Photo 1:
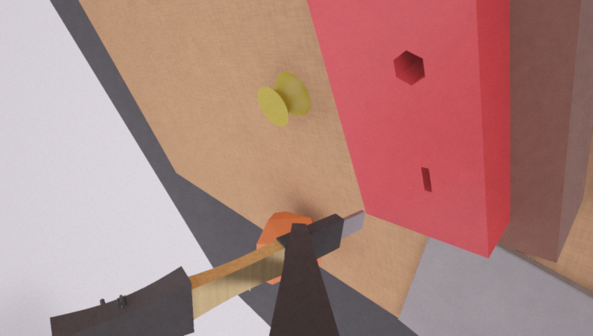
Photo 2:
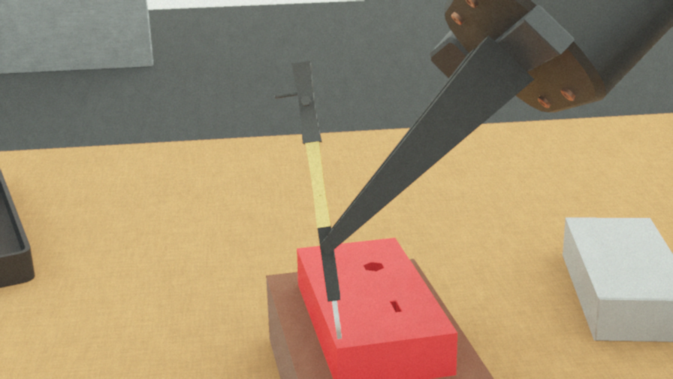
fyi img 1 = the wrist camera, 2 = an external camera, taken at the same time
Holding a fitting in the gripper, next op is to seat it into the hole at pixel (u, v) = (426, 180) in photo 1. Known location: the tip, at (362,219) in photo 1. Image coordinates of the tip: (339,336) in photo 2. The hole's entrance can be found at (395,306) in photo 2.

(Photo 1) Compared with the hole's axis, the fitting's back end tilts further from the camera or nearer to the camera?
nearer

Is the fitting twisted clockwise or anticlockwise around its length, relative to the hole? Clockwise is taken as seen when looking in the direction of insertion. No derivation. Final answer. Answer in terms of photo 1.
clockwise

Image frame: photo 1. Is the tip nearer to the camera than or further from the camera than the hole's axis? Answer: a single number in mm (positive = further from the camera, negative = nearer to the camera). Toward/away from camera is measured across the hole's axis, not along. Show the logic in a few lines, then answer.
Photo 1: tip at (362,219), hole at (426,180)
Photo 2: tip at (339,336), hole at (395,306)
Let g be the gap along the axis, d the offset away from photo 1's camera, and s the offset to the right in photo 1
s ≈ -6.4 mm
In photo 1 it looks 25.0 mm out along the axis: 0.74 g + 0.67 d + 0.03 s = 25.0
In photo 2 it looks -10.3 mm out along the axis: 0.88 g - 0.45 d - 0.18 s = -10.3
Solving: g = 4.0 mm, d = 33.2 mm
Answer: 33.2
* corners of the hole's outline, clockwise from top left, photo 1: (420,167), (428,169), (431,192), (424,190)
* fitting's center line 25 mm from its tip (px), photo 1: (310,243)
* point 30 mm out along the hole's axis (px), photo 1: (363,252)
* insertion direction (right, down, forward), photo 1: [0.69, -0.53, 0.49]
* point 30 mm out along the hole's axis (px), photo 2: (396,229)
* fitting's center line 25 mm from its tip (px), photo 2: (329,262)
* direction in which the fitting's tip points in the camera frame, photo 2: [0.14, 0.99, 0.02]
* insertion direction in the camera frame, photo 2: [0.02, 0.93, 0.37]
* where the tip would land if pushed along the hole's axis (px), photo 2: (339,346)
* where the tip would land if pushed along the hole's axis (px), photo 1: (368,212)
